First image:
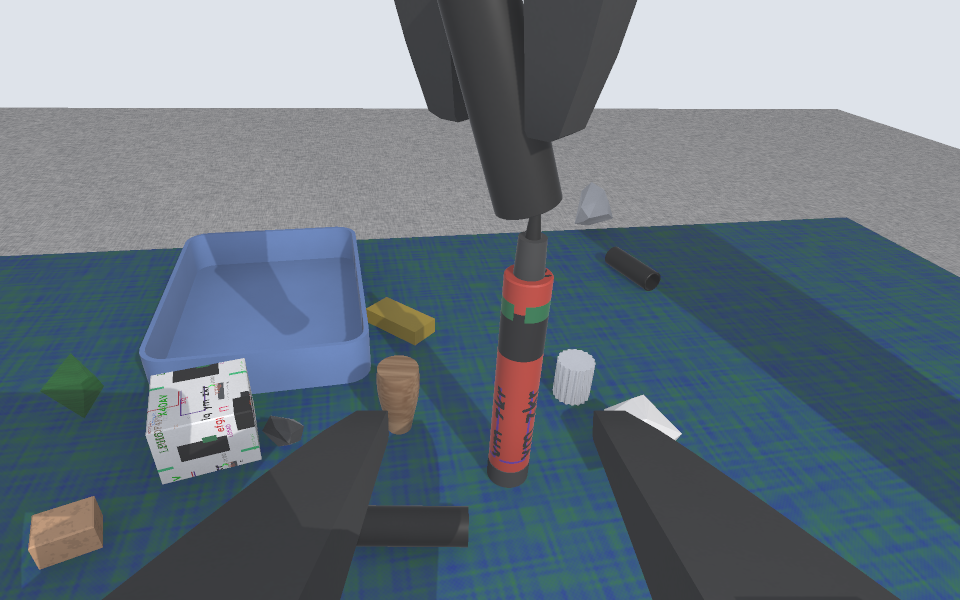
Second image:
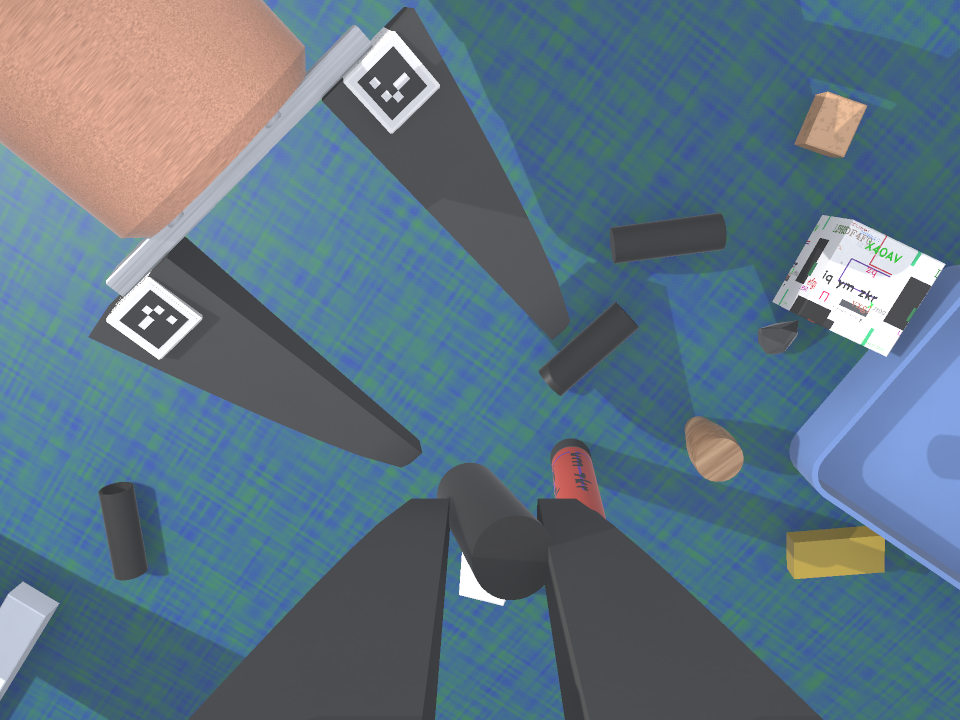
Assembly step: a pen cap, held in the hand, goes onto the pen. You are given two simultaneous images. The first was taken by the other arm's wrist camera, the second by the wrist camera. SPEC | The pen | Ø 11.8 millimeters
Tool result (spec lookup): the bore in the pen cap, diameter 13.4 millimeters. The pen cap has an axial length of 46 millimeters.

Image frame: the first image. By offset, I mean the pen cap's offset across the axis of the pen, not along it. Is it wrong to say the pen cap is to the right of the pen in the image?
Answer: Yes
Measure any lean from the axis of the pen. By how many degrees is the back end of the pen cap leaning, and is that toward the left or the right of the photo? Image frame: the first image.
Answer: 18°, toward the left.
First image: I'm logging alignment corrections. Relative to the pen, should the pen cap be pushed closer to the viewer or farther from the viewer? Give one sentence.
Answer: It should be pushed farther from the viewer.
